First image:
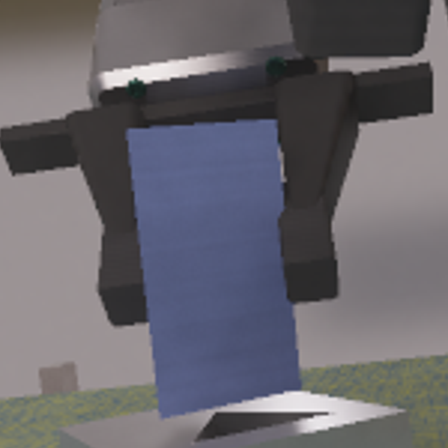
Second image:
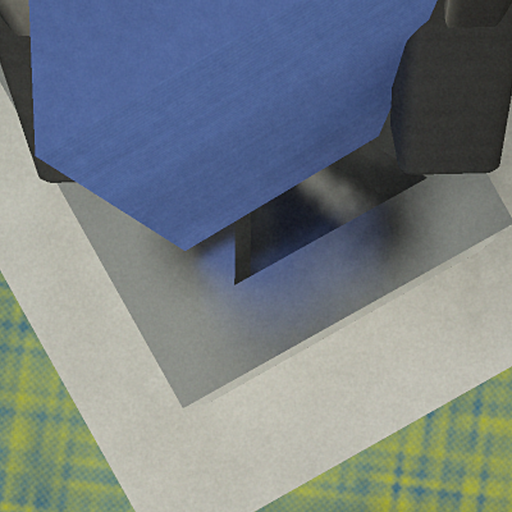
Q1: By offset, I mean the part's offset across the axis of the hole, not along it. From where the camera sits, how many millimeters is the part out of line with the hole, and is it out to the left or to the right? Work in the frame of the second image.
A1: 6.1 mm, to the left
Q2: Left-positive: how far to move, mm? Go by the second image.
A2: -6.1 mm
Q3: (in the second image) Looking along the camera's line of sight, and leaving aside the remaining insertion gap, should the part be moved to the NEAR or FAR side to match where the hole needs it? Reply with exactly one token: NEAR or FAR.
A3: NEAR
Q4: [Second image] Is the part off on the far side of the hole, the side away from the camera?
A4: Yes
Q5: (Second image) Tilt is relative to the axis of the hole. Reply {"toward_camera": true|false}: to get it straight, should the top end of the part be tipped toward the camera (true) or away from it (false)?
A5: {"toward_camera": false}
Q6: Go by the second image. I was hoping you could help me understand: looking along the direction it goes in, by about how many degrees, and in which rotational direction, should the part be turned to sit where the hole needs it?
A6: 2° clockwise
